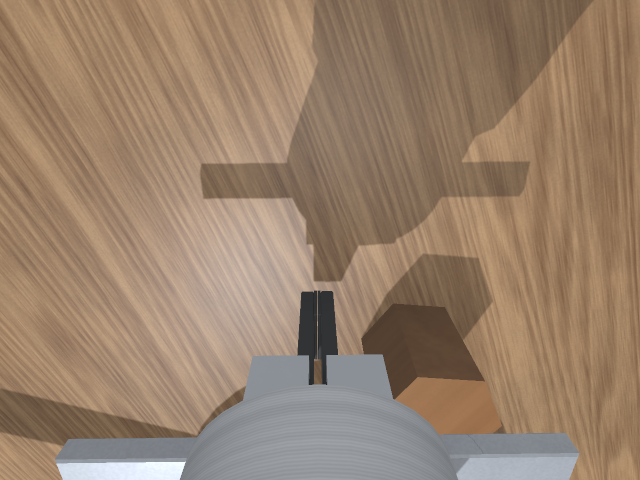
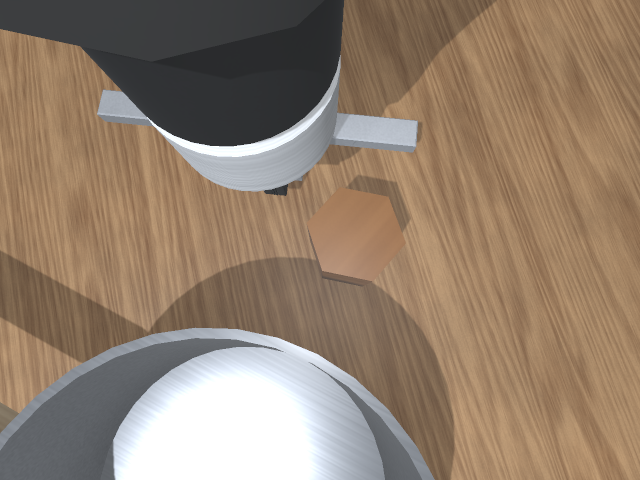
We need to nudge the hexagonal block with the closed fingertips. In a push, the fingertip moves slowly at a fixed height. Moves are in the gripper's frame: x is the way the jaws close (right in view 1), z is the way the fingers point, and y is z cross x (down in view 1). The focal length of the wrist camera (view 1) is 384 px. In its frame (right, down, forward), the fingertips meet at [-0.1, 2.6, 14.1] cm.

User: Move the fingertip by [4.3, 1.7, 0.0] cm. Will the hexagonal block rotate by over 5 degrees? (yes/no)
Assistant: yes

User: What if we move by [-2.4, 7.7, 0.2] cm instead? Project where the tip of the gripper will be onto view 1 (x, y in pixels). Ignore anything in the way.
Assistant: [266, 452]

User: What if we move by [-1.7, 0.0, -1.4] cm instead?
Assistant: [265, 337]

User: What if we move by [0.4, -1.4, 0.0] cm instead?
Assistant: [328, 278]

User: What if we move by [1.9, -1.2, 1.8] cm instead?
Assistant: [365, 260]

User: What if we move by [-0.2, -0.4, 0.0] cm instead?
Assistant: [312, 301]

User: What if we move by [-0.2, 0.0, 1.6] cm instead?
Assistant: [311, 289]
